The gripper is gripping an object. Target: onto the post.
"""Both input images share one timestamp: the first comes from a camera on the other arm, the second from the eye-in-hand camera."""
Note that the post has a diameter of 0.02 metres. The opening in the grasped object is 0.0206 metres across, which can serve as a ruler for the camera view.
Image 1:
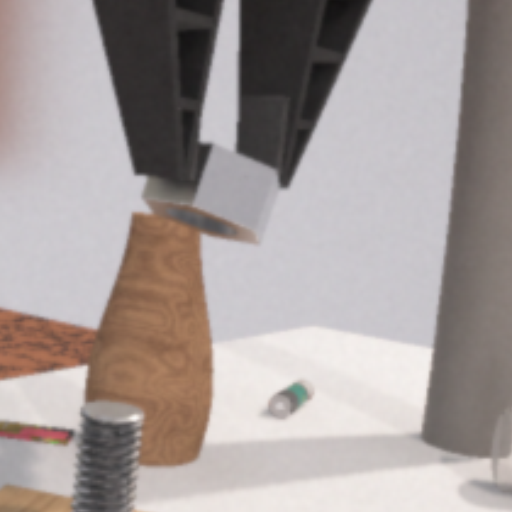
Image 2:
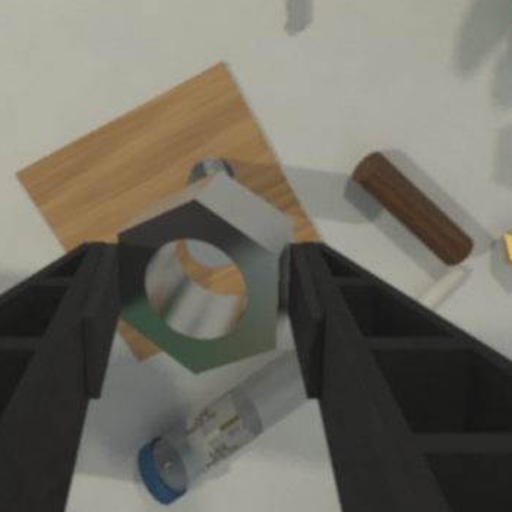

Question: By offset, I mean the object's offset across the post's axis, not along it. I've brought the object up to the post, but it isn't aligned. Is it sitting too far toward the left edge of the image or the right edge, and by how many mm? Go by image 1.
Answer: The right edge, 20 mm
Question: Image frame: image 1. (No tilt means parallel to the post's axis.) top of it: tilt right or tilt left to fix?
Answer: left
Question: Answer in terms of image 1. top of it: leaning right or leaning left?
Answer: right
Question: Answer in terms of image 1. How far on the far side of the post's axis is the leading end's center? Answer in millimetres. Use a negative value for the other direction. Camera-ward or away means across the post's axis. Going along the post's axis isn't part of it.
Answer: -19
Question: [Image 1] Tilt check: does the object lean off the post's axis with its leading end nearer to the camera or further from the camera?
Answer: nearer
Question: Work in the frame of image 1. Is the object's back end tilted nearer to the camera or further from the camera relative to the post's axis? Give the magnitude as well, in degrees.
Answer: further, 13°
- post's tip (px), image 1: (112, 409)
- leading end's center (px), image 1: (201, 222)
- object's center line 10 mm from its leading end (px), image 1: (213, 187)
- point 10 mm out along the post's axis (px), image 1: (115, 376)
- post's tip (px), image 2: (214, 241)
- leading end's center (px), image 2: (220, 251)
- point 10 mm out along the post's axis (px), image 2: (214, 256)
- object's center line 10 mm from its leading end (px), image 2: (206, 272)
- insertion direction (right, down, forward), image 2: [0.00, -0.24, 0.97]
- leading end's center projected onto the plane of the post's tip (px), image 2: (215, 160)
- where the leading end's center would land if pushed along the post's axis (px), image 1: (178, 433)
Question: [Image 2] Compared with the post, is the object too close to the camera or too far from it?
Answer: Too close
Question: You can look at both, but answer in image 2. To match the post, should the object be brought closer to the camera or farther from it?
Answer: Farther
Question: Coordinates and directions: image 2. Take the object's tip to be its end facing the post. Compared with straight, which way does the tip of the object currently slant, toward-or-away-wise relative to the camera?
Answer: Away from the camera
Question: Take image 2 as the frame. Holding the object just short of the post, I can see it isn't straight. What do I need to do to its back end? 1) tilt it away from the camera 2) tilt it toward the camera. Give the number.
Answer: 1
